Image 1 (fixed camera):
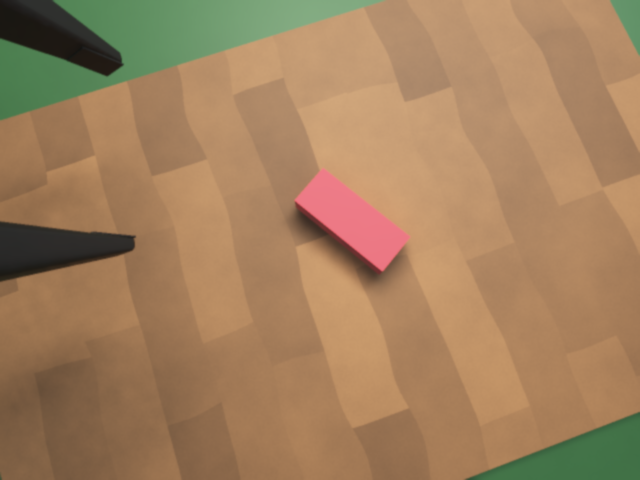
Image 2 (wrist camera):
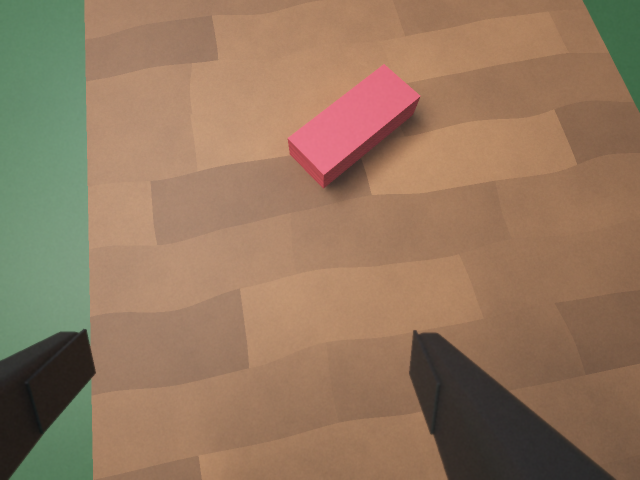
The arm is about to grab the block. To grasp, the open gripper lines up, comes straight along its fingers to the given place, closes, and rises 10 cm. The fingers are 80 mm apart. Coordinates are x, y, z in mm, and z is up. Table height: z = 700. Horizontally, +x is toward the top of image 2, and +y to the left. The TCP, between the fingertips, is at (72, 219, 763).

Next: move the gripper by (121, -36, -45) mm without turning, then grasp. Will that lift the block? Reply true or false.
false

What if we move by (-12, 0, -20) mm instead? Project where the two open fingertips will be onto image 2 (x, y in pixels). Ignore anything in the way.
(124, 393) and (397, 393)

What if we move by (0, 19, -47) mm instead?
(112, 351) and (328, 351)

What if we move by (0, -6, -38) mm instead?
(172, 351) and (402, 351)

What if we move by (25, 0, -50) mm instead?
(175, 286) and (376, 287)

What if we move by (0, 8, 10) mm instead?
(29, 351) and (387, 352)

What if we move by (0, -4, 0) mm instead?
(108, 351) and (427, 352)
